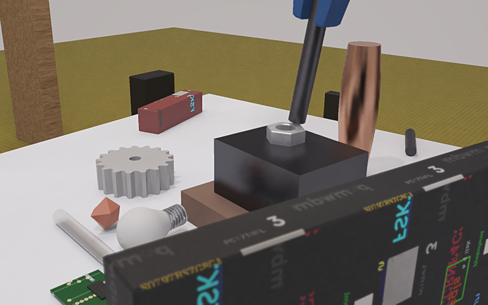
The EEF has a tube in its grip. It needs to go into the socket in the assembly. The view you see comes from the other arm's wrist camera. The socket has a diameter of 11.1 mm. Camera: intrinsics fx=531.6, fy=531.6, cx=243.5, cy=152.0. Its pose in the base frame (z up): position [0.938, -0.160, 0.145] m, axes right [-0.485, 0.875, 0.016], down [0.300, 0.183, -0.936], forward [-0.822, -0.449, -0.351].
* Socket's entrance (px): (286, 127)
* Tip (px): (296, 120)
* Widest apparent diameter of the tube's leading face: 18 px
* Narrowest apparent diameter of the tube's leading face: 7 px
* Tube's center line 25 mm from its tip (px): (305, 78)
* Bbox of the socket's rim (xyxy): [275, 124, 296, 130]
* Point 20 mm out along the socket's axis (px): (287, 91)
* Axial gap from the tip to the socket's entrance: 2.1 mm
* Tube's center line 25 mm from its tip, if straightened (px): (299, 75)
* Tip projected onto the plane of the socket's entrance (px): (296, 124)
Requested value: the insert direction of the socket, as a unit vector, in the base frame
[0.00, 0.00, -1.00]
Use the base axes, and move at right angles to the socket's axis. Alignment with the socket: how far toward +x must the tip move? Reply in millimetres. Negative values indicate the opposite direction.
+8.4
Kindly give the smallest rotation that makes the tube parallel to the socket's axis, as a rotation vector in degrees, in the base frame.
[10, -3, 0]
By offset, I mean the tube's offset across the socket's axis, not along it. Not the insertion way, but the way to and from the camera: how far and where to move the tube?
6.7 mm closer to the camera
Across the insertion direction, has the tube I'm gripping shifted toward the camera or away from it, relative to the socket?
It has shifted away from the camera.
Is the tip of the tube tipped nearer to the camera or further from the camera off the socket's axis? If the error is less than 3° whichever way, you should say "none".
Further
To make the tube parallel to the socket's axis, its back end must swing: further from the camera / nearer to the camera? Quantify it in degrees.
Further, 7°
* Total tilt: 11°
